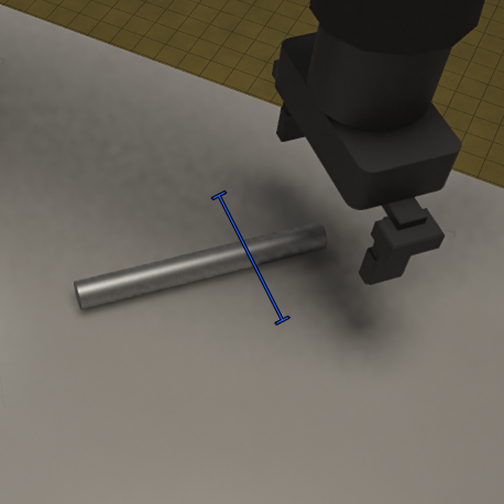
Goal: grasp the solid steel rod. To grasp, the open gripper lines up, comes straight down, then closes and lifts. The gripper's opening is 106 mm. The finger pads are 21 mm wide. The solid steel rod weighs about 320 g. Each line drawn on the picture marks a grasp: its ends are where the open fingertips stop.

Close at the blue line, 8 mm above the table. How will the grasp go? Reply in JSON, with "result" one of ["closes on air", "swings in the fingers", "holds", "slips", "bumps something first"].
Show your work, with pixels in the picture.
Open fingertips: (218, 195) and (282, 320)
Way in: clear.
The fingers overlap it by 10 mm from their tips.
Width at the pads: 17 mm
Once gripped, the pads press on it head-on.
Weight: about 320 g
Center of mass: (202, 264), 32 mm horizontally from the middle of where it's gripped
The pads can hold that.
Answer: {"result": "holds"}
